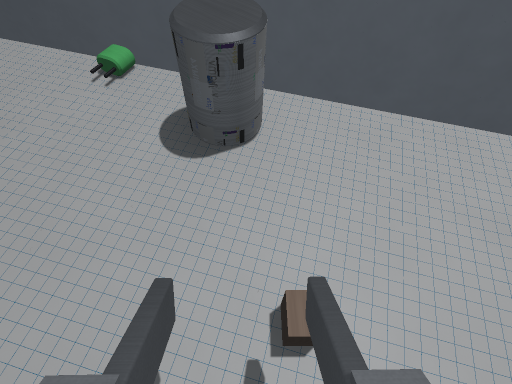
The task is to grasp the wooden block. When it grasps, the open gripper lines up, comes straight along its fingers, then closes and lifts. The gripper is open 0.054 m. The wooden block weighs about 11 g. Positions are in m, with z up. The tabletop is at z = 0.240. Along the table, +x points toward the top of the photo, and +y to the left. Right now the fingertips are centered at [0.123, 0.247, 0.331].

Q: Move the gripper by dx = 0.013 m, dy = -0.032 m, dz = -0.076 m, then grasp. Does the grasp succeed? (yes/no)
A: yes

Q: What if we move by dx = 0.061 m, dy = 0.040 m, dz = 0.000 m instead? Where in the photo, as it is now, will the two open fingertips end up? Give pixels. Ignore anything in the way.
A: [115, 179] and [219, 179]

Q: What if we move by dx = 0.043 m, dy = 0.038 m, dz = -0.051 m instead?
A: [139, 251] and [226, 251]
